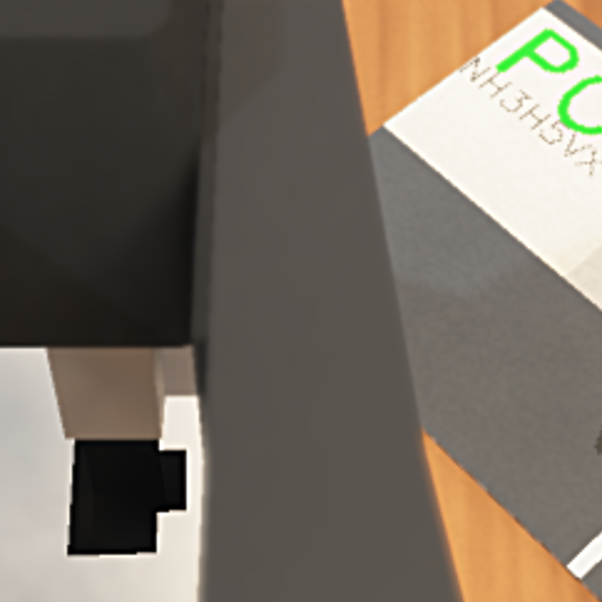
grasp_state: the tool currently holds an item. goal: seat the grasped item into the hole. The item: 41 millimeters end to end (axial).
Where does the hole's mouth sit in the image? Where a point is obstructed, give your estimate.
(115,481)
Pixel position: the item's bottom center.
(120,366)
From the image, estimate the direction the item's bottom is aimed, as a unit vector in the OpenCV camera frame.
[0.00, 0.67, 0.74]
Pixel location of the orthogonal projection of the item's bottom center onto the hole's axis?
(93,376)
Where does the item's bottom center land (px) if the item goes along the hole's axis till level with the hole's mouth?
(138,472)
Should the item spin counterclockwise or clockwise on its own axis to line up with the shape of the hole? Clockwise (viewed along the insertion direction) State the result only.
Counterclockwise
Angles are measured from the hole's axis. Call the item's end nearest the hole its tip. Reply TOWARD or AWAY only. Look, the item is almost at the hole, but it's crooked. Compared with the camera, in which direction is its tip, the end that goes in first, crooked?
TOWARD
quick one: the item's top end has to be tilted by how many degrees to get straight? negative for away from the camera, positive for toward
+2°
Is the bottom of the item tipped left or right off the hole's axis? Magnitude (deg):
1 deg left
